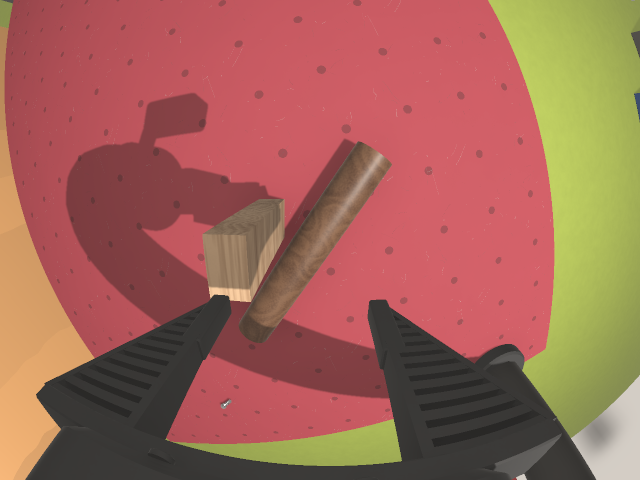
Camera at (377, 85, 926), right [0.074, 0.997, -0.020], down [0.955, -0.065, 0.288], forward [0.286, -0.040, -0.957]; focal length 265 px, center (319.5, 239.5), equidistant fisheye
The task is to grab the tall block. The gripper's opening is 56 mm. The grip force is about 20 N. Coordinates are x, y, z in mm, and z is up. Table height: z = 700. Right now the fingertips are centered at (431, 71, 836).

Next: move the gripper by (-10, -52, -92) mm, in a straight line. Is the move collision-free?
No

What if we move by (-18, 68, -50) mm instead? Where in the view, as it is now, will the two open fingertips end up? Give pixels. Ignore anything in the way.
(375, 222) and (464, 225)

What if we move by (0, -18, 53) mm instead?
(124, 390) and (319, 426)

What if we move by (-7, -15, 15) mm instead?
(178, 309) and (329, 319)

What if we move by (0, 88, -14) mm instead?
(430, 276) and (520, 273)

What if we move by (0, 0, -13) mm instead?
(240, 290) and (364, 294)

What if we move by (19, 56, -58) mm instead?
(354, 280) and (437, 279)

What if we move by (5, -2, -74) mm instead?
(265, 255) and (349, 256)
